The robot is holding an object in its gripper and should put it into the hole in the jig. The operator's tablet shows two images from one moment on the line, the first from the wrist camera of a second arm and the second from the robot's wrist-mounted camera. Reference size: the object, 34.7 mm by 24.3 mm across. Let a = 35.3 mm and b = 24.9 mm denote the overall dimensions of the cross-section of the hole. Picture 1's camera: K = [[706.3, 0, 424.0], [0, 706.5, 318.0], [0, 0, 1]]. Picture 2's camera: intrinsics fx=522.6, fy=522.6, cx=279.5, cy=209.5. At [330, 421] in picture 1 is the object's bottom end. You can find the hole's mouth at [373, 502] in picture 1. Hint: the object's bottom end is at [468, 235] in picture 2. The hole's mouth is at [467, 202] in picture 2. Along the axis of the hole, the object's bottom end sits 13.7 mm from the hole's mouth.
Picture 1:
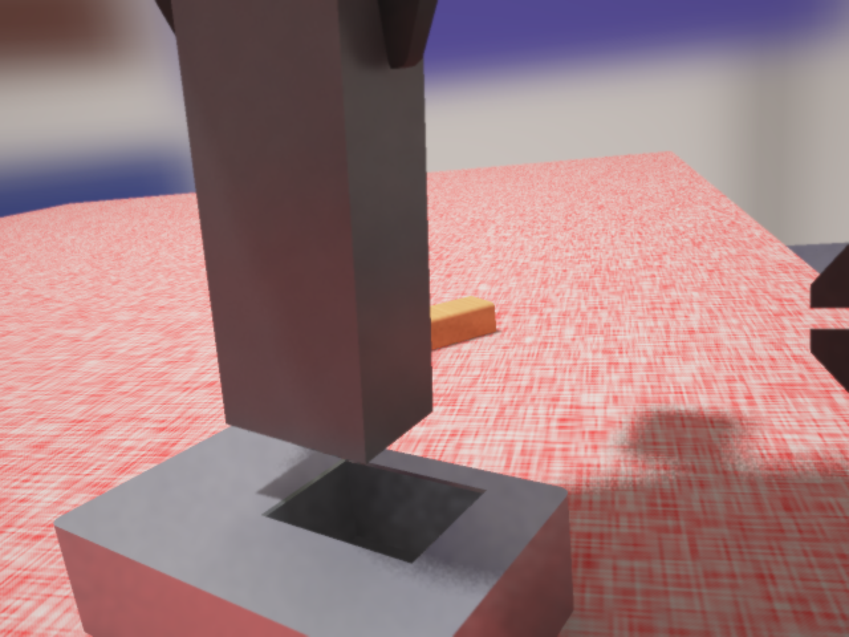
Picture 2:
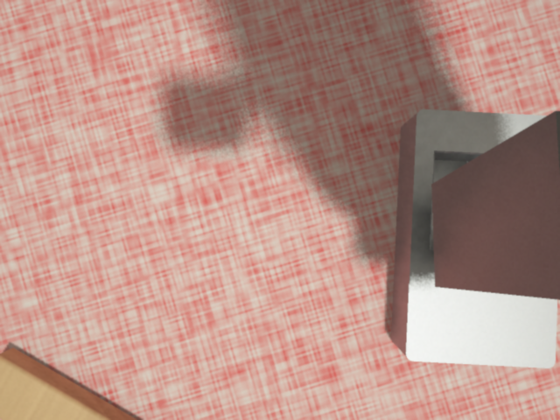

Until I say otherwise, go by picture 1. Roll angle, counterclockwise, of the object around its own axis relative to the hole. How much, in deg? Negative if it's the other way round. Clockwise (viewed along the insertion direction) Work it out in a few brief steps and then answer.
Across its leading end, its midline runs from [270, 405] to [398, 438]
Matched to the hole, that would run from [273, 404] to [395, 440]
So it's rolled about 3° counterclockwise
Answer: 3
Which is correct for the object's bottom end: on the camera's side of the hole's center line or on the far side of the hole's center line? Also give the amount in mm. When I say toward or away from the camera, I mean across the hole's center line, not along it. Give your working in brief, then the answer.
Picture 1: leading end at [330, 421], hole at [373, 502]
Picture 2: leading end at [468, 235], hole at [467, 202]
Let g be the gap along the axis, d the offset away from picture 1's camera, and s the offset to the right in picture 1
s ≈ -6.1 mm
In picture 1 it looks 17.4 mm out along the axis: 0.87 g + 0.5 d + 0.01 s = 17.4
In picture 2 it looks -1.2 mm out along the axis: 0.34 g - 0.79 d - 0.51 s = -1.2
Solving: g = 13.6 mm, d = 11.3 mm
Answer: 11.3 mm to the far side
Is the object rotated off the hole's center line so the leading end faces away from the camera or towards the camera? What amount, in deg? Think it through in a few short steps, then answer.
If it were straight, the object would be seen about 67° from end-on
It's seen about 64° from end-on
Its tail end leans 67 - 64 = 3° towards the camera, so its leading end points away from the camera
Answer: 3° away
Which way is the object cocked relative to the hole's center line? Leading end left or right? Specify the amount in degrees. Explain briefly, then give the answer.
Leading end at [330, 421]
50 mm back along its center line: [311, 174]
If it were straight, that would be at [292, 175]
The difference has a component of 18.8 px right
At about 5.47 px/mm, that's 18.8 / 5.47 = 3.4 mm
Its tail end leans asin(3.4 / 50) = 4° that way, so its leading end points left
Answer: 4° left
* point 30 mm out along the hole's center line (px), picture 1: [353, 359]
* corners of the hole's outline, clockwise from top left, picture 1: [264, 514], [345, 458], [482, 490], [411, 561]
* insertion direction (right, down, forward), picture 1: [0.10, 0.96, 0.28]
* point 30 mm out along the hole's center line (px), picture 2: [502, 197]
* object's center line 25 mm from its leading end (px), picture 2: [498, 229]
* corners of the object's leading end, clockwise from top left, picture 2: [433, 187], [499, 187], [504, 284], [436, 284]
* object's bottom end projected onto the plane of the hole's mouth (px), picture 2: [454, 234]
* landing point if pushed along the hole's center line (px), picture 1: [340, 480]
